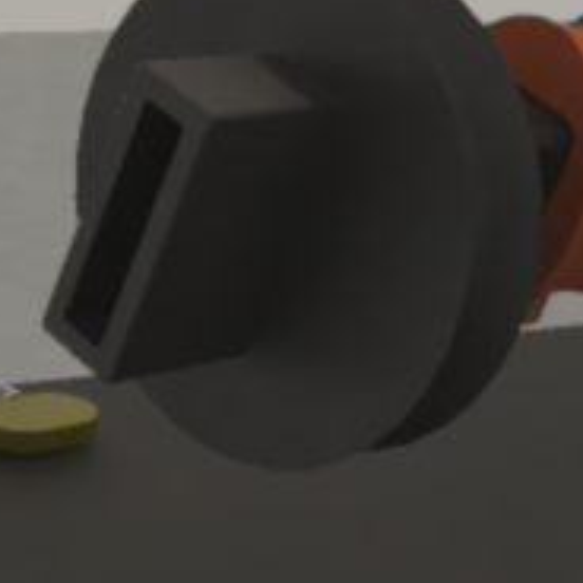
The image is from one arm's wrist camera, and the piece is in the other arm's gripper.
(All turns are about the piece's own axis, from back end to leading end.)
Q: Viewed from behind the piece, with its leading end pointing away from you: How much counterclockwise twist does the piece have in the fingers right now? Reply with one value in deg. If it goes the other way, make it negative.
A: 17
